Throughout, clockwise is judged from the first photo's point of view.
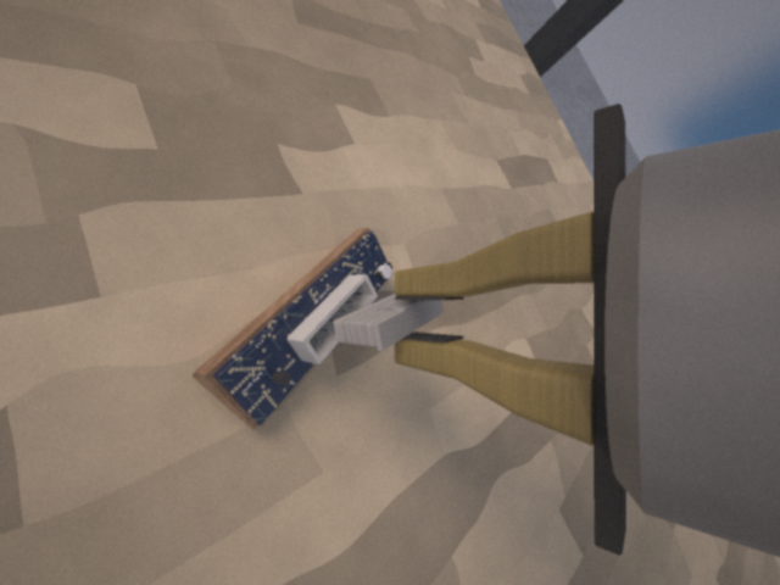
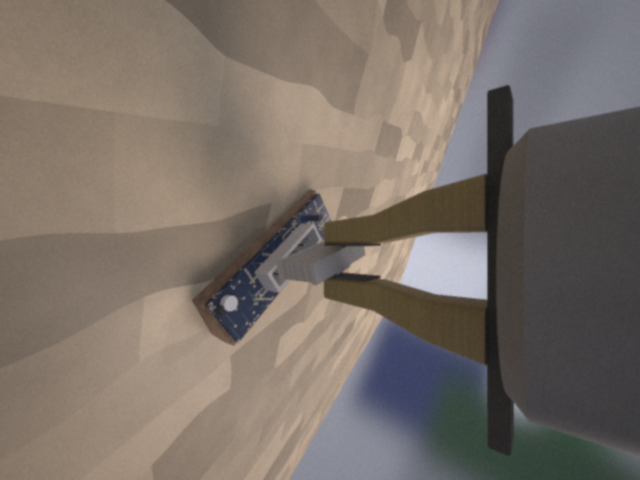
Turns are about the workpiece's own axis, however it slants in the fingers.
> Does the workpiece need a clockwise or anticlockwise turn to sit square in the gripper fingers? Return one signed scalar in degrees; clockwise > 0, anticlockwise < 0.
14.9
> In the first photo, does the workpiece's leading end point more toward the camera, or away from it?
away
